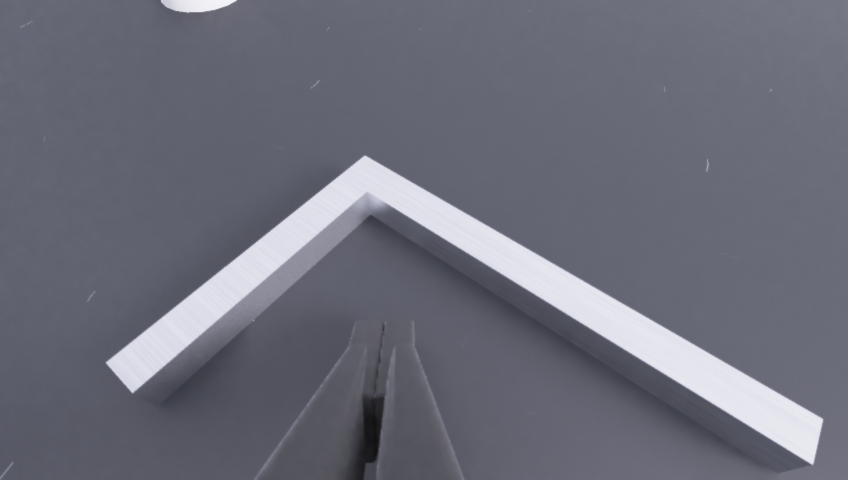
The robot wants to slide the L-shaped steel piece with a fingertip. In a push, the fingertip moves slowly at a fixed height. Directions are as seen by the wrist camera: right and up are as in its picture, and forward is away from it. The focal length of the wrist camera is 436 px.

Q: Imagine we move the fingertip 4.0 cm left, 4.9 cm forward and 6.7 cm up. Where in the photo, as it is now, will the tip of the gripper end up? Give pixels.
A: [303, 162]

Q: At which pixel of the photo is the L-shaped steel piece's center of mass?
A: [432, 281]

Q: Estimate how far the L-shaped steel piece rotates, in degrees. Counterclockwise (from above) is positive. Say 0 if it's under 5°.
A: -15
